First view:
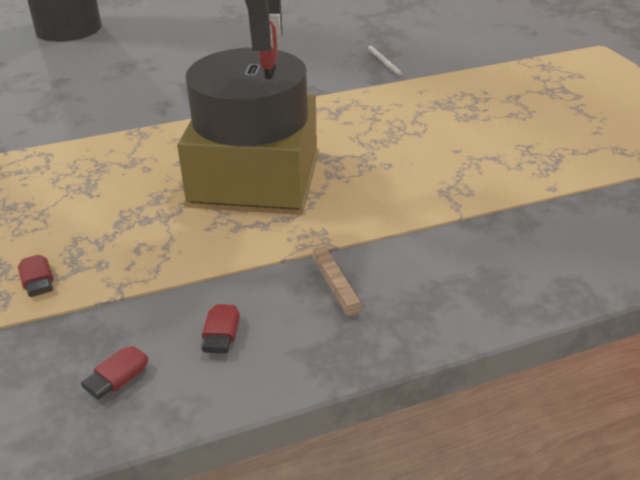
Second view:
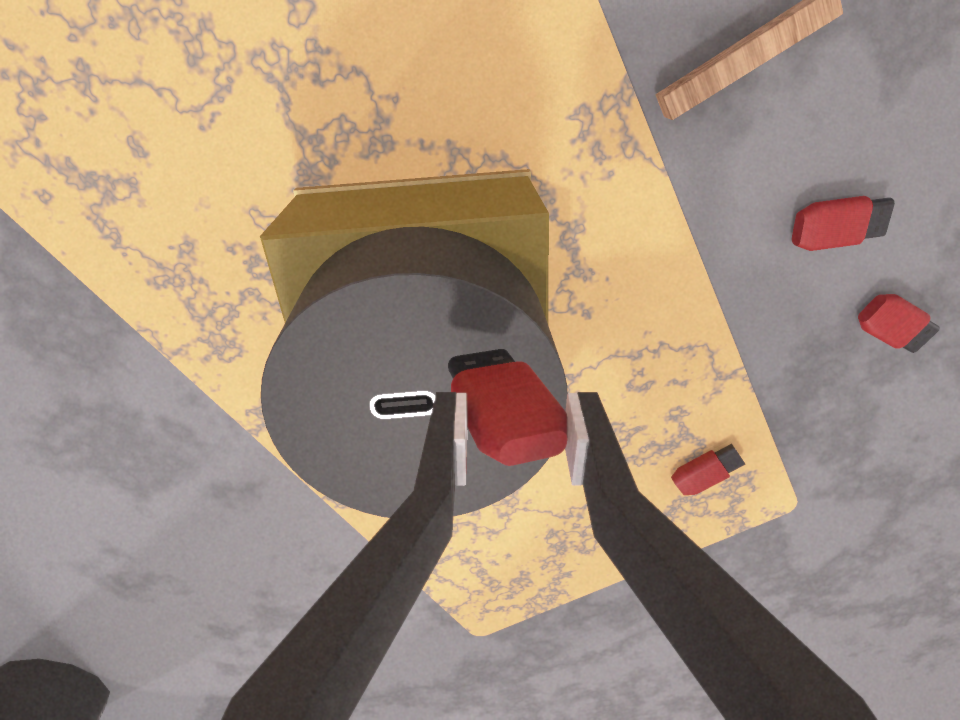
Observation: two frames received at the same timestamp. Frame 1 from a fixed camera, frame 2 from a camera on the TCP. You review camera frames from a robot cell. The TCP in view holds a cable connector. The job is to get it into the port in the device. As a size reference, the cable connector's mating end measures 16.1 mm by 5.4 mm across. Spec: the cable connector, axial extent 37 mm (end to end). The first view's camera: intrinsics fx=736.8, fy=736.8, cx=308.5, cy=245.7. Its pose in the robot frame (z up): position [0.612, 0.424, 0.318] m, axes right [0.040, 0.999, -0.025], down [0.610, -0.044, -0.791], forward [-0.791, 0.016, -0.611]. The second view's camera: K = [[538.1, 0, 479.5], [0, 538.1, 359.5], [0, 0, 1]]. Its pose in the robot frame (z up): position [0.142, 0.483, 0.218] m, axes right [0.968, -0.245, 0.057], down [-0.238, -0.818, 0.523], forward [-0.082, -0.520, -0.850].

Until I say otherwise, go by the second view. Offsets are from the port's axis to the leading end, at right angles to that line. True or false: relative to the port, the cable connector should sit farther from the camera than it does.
True
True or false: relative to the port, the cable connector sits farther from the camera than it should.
False
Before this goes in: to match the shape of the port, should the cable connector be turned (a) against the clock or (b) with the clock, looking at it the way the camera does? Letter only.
a
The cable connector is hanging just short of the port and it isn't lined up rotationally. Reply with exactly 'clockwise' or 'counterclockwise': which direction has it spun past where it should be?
clockwise
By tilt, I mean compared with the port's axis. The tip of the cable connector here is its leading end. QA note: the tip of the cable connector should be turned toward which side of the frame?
Right
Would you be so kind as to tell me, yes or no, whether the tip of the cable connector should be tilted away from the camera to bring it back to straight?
No
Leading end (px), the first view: (270, 72)
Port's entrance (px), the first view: (252, 69)
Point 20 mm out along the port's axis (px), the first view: (250, 43)
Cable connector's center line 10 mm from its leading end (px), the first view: (269, 60)
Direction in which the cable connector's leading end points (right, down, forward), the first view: [0.03, 0.61, 0.79]
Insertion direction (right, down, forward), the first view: [0.02, 0.79, 0.61]
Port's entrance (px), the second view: (403, 405)
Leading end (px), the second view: (478, 361)
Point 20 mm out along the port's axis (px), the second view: (398, 451)
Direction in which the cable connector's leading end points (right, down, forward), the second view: [-0.30, -0.46, 0.83]
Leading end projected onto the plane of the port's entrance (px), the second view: (476, 344)
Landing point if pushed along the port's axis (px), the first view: (271, 83)
